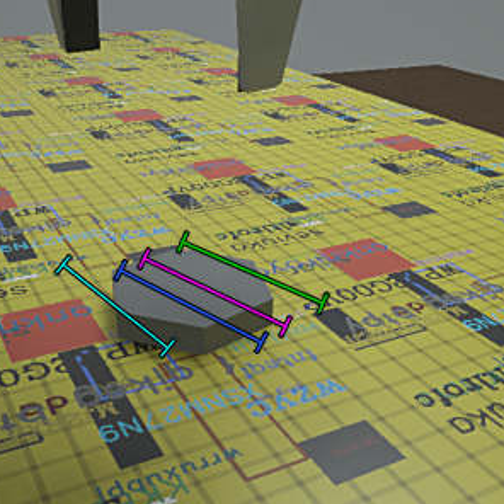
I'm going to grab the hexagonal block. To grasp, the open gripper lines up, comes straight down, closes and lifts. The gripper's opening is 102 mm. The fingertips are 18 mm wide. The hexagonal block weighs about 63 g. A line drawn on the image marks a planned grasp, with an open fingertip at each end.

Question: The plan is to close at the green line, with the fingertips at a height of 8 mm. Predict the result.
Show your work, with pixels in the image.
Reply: Open fingertips: (182, 242) and (322, 303)
Way in: clear.
The fingers overlap it by 6 mm from their tips.
They meet a corner or a slope.
That's too steep for friction to hold.
Answer: It slips out as the fingers close.
